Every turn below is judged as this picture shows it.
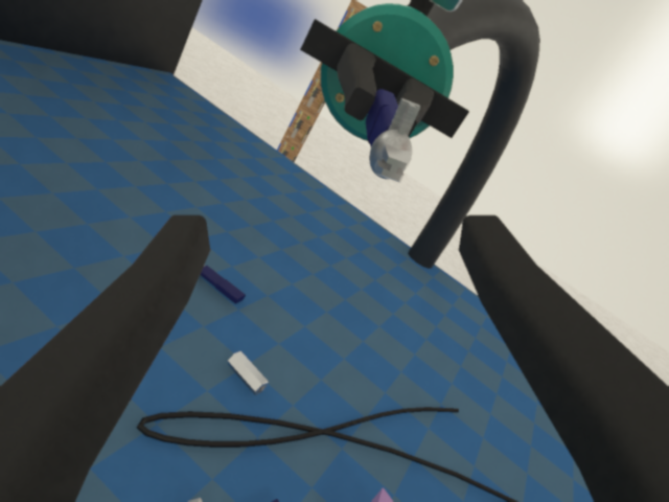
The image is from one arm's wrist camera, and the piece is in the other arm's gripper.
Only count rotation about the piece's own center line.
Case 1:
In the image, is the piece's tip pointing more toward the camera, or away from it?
Toward
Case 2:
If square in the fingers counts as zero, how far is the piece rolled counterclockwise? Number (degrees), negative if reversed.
8
